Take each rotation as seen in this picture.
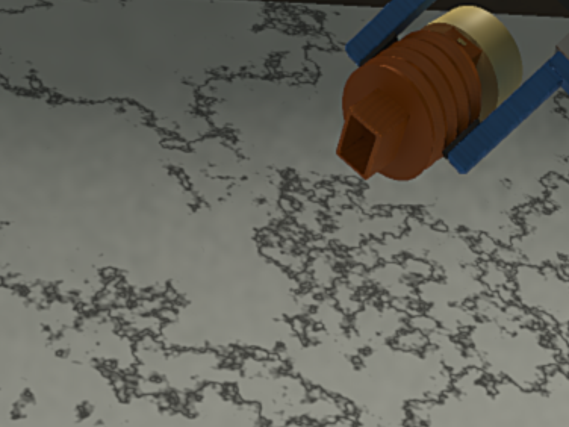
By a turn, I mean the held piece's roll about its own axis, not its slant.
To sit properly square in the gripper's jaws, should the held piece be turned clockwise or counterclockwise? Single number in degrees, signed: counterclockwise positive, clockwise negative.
-9
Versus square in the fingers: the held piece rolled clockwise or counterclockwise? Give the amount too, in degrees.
counterclockwise, 9°
